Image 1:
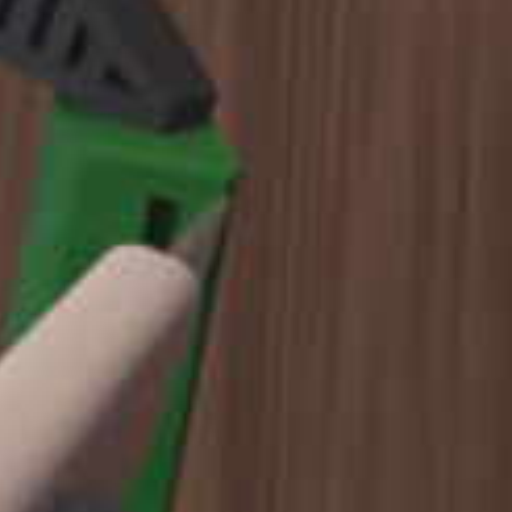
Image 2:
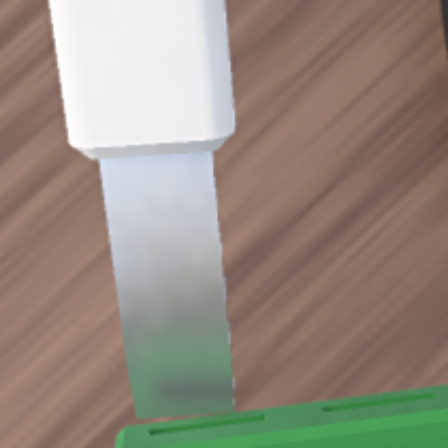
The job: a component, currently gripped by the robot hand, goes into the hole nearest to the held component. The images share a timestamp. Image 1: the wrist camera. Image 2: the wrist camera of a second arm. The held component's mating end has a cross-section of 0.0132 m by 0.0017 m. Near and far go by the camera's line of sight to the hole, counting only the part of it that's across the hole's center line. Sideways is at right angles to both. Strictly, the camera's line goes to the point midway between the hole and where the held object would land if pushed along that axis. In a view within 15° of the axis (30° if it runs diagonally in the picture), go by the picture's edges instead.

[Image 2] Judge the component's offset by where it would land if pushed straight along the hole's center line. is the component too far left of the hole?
yes
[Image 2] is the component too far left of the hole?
yes
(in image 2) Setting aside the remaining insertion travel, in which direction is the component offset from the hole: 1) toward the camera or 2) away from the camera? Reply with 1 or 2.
2
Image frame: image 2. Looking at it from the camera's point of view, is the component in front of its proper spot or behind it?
behind
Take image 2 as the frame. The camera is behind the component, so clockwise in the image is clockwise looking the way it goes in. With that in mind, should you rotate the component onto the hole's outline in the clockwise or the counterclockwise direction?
Rotate it in the counterclockwise direction.
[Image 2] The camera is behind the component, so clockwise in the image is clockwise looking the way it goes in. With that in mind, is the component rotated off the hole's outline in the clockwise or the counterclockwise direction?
It's rotated off in the clockwise direction.
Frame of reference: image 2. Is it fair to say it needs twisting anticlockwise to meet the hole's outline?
Yes
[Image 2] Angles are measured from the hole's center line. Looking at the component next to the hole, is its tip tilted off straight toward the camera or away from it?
Its tip is tilted off away from the camera.
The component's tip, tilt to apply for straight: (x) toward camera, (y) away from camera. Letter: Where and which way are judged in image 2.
x
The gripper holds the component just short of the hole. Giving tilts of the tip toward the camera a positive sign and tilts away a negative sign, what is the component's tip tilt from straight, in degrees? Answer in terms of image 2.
-20°
